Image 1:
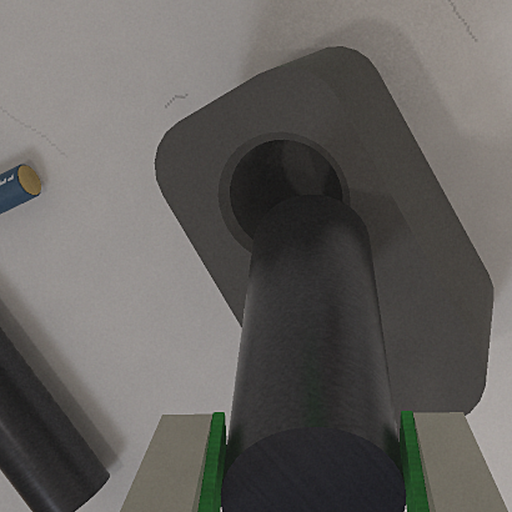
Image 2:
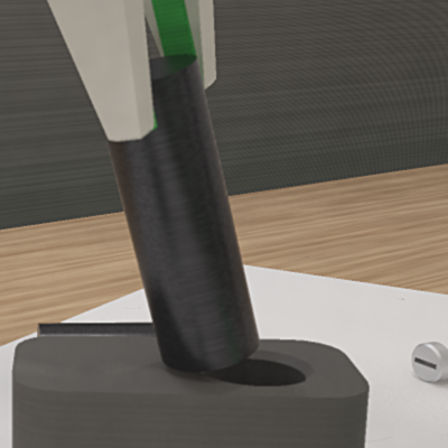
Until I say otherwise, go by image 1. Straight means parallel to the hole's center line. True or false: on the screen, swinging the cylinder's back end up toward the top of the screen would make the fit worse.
False
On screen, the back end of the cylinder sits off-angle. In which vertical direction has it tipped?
Down
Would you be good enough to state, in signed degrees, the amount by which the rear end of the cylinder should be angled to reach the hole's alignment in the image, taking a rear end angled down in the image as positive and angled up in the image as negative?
-9°
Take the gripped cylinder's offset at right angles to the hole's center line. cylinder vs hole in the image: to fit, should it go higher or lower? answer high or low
high
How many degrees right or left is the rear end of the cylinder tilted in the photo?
13° right.
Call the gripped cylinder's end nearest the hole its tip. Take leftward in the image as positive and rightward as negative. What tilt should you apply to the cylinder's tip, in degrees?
-13°
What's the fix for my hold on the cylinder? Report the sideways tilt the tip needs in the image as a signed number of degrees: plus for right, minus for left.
13°
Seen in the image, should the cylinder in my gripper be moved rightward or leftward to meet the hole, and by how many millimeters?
Leftward, 7.6 mm
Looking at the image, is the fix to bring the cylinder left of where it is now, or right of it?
The fix is to bring it left.
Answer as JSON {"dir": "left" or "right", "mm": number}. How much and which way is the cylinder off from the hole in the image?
{"dir": "right", "mm": 7.6}
